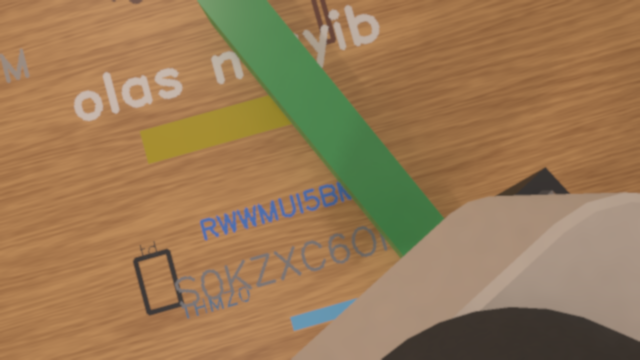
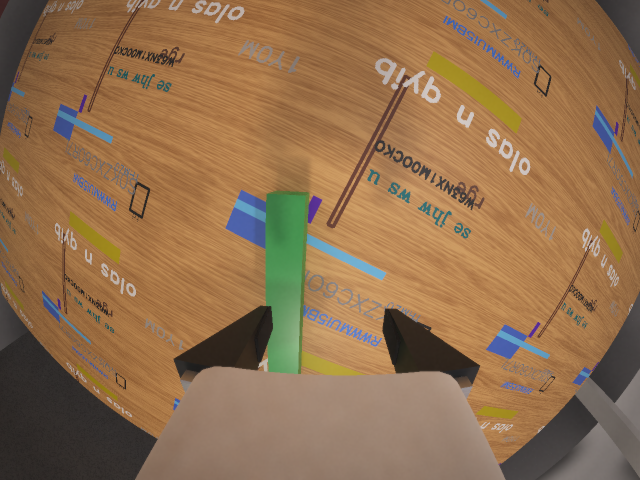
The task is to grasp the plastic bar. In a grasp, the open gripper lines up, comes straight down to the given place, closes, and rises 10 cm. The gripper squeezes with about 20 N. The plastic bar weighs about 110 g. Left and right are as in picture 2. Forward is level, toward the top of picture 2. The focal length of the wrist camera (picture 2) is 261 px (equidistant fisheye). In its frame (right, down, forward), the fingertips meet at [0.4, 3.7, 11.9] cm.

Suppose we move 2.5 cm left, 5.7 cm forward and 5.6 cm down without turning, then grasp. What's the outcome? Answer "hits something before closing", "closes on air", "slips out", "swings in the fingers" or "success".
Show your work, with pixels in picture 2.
Open fingertips: [247, 189] and [331, 188]
Their height above the table: 1.3 cm
Way in: clear.
The fingers overlap it by 1.5 cm from their tips.
Width at the pads: 2.2 cm
Once gripped, the pads press on it head-on.
Weight: about 110 g
Center of mass: [286, 325], 9.4 cm horizontally from the middle of where it's gripped
The pads can hold that.
Answer: success
